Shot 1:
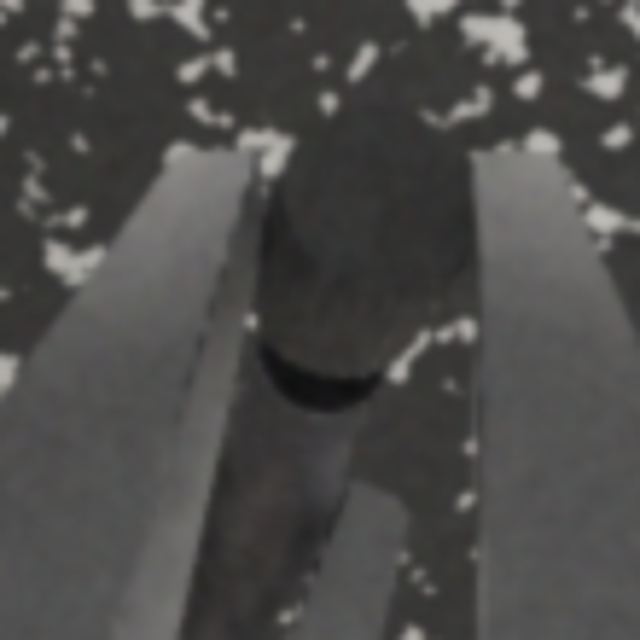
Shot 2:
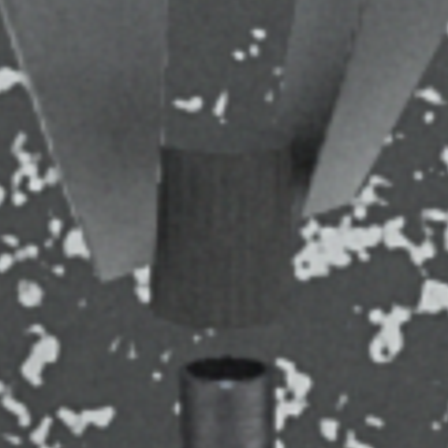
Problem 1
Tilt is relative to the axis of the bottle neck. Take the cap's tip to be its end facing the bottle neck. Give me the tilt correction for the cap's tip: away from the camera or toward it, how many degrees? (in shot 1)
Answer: Toward the camera, 4°
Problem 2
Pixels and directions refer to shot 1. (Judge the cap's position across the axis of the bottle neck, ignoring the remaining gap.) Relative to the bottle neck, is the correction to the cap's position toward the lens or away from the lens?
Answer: Toward the lens
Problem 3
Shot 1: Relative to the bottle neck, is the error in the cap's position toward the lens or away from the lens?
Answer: Away from the lens
